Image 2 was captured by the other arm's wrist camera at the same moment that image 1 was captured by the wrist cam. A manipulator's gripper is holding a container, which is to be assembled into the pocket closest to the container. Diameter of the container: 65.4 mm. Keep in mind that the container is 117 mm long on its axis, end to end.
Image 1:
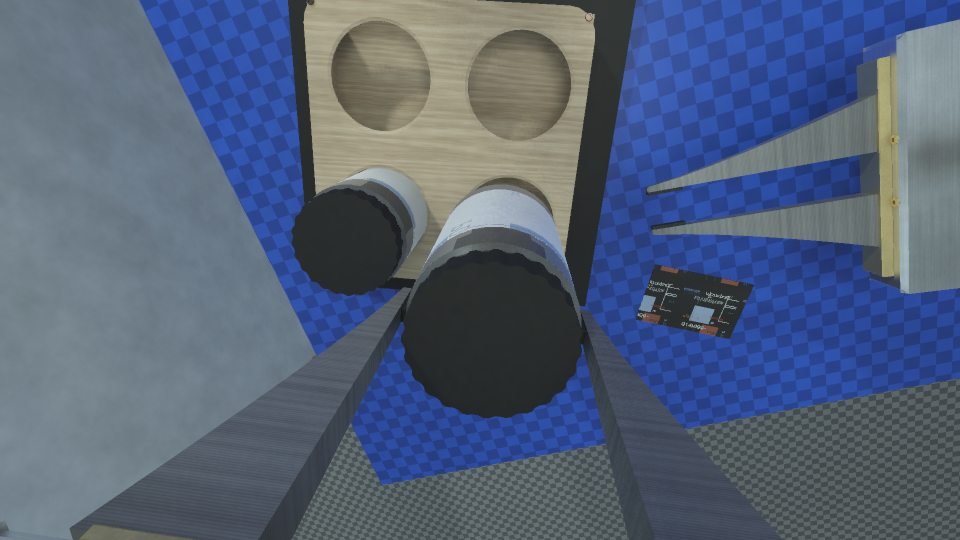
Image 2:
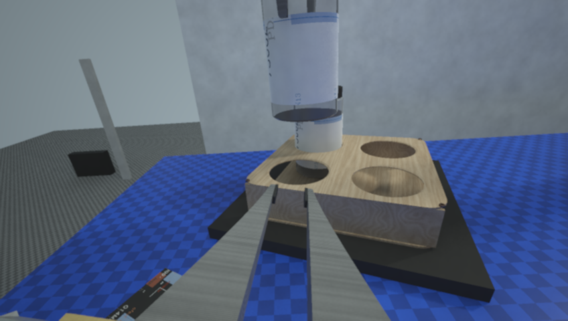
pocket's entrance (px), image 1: (507, 224)
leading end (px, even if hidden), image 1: (500, 239)
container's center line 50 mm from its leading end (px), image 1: (497, 271)
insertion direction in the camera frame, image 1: [0.08, -0.36, 0.93]
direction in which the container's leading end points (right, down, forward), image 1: [0.07, -0.38, 0.92]
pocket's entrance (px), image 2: (298, 170)
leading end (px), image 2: (304, 114)
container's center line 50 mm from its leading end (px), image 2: (302, 60)
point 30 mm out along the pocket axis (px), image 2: (297, 144)
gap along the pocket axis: 62.0 mm
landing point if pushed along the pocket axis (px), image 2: (305, 169)
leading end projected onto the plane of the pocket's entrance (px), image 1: (503, 213)
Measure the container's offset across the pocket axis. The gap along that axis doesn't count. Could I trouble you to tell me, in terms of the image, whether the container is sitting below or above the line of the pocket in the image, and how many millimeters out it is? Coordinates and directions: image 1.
Above, 7.6 mm
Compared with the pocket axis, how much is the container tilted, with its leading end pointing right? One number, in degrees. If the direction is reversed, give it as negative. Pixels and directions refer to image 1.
-0.4
